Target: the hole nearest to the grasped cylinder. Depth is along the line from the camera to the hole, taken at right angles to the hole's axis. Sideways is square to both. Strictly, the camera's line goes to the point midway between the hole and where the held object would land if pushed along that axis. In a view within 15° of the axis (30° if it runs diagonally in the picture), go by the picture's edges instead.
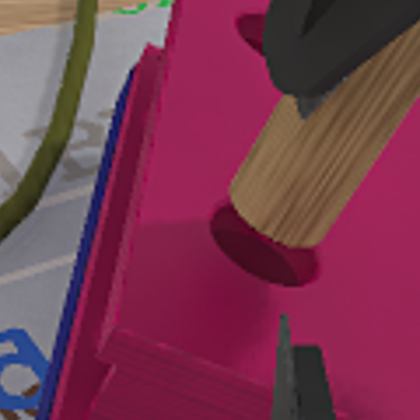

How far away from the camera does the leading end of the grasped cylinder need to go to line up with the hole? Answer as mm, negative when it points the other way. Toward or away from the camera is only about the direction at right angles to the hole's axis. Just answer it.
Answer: 4.8
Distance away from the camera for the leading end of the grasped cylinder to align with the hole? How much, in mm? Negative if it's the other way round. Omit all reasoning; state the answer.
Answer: 4.8
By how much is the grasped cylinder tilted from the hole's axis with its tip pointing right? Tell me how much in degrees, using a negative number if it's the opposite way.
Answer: -0.6
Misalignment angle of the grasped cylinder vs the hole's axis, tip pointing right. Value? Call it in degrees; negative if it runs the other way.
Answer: -0.6
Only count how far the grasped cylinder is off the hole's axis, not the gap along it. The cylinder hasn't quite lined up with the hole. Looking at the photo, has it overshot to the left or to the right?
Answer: It has overshot to the left.
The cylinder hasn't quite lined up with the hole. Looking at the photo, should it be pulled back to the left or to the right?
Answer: It should be pulled back to the right.
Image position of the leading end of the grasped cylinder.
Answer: (274, 214)
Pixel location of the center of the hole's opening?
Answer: (266, 240)
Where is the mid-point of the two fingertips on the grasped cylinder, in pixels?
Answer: (373, 78)
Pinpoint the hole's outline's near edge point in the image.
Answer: (248, 269)
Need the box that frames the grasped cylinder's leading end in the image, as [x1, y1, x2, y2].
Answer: [231, 182, 317, 247]
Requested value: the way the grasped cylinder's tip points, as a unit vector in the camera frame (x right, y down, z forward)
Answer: [-0.41, 0.69, 0.59]
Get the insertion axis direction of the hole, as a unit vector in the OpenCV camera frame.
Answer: [-0.38, 0.67, 0.63]
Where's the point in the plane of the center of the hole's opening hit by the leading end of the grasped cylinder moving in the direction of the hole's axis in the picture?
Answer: (251, 251)
